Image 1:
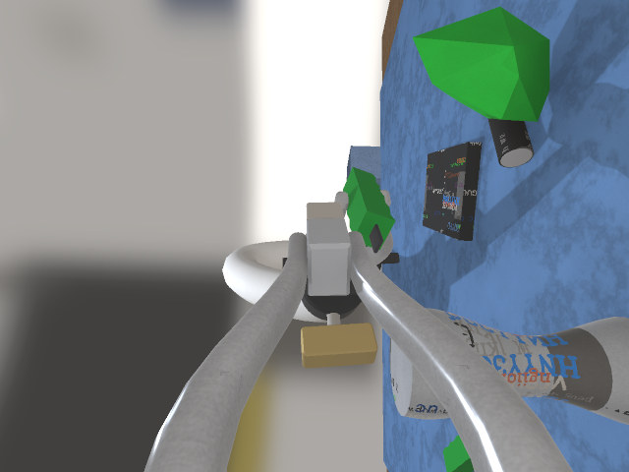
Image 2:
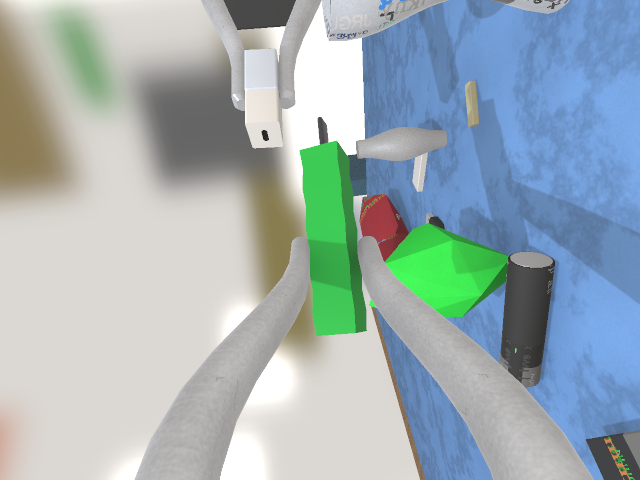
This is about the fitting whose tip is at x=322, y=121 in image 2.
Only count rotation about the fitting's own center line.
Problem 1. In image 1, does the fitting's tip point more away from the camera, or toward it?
Toward
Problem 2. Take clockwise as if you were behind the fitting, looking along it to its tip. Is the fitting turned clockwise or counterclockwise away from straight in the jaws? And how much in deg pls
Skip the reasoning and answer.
Counterclockwise, 21°
